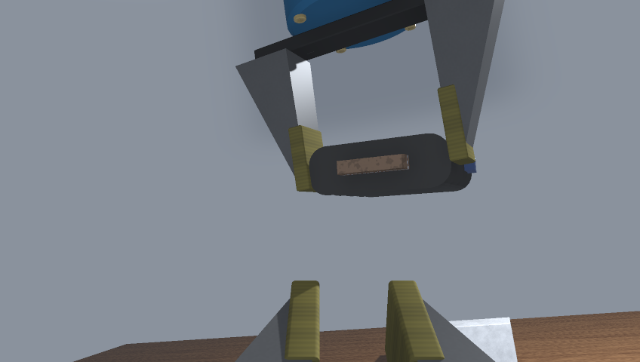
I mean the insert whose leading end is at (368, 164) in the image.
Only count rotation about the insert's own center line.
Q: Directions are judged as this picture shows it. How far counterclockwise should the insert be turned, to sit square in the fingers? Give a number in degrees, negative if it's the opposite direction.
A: 6
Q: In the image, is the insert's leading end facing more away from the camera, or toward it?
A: toward
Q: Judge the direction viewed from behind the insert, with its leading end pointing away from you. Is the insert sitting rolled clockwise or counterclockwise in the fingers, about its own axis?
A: counterclockwise
